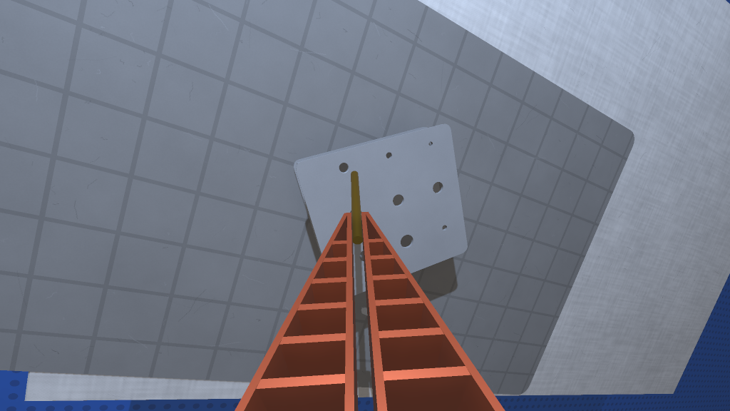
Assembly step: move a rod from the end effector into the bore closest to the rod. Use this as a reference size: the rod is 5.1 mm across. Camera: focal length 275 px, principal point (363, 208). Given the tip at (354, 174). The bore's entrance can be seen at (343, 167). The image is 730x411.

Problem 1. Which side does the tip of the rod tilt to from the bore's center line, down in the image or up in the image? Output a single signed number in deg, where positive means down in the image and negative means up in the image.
-22
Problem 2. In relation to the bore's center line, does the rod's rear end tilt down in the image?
yes
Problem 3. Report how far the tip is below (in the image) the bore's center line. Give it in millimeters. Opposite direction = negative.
+3.1
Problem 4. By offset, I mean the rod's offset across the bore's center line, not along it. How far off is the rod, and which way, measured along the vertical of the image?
3.1 mm toward the bottom
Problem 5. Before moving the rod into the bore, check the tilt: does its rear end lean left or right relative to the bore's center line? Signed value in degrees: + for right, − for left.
-13
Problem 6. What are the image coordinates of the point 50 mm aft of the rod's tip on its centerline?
(356, 217)
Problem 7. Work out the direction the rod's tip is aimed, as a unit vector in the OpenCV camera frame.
[-0.05, -0.56, 0.83]
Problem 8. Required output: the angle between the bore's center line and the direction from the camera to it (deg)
13°
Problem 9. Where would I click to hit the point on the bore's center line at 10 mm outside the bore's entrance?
(347, 168)
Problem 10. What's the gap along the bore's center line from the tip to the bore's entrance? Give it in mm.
Hard to tell from nearly end-on: about 4 to 25 mm. A side view would help.
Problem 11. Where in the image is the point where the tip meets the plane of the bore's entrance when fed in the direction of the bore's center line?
(348, 172)
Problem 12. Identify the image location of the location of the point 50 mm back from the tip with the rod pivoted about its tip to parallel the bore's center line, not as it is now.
(379, 182)
